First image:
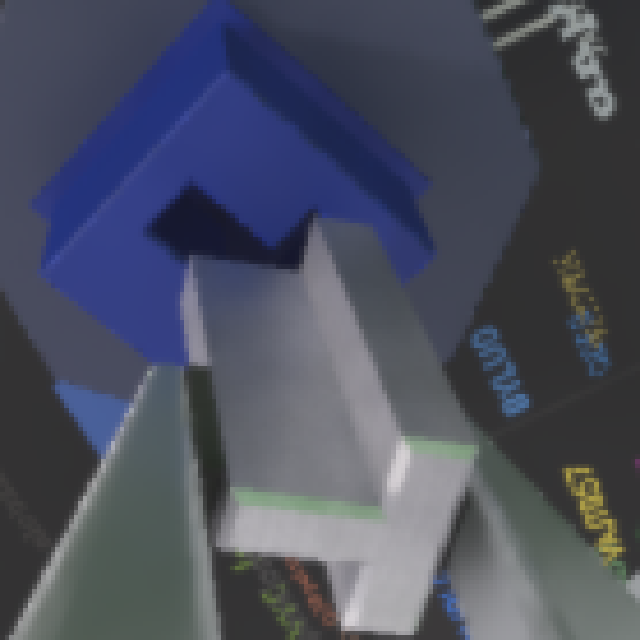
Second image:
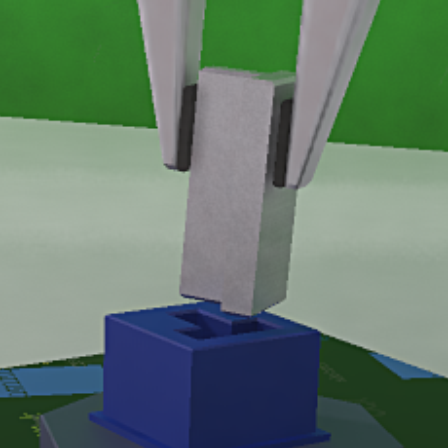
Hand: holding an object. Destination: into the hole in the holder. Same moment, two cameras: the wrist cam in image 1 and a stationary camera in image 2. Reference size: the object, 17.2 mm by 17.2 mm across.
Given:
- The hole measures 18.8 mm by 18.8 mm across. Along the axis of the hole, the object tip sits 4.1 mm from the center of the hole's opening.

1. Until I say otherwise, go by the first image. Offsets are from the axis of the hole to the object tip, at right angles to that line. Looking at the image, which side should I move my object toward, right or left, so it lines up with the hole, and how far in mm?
Left, 2.7 mm
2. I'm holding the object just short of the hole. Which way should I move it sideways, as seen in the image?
Left.
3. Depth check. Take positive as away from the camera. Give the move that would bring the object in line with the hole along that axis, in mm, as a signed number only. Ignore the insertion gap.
-1.2
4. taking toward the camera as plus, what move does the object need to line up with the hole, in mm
+1.2 mm
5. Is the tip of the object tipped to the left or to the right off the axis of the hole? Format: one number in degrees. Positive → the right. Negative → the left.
-3
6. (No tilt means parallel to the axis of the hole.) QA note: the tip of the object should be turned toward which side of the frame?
Right
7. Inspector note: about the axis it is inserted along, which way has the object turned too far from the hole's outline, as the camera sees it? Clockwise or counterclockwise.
counterclockwise
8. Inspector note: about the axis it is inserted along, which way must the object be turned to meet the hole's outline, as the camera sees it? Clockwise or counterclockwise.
clockwise
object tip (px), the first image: (269, 288)
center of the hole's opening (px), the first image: (239, 264)
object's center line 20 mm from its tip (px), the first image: (296, 383)
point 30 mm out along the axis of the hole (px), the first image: (254, 411)
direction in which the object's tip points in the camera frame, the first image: [0.01, -0.51, 0.86]
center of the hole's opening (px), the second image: (211, 322)
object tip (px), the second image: (225, 303)
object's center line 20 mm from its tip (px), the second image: (236, 198)
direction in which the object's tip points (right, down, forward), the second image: [-0.07, 0.96, 0.27]
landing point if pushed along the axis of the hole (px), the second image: (225, 324)
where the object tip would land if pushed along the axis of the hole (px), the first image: (266, 271)
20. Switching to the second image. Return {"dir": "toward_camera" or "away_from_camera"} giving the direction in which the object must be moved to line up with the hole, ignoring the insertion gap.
{"dir": "away_from_camera"}
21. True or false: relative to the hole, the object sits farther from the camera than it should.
False
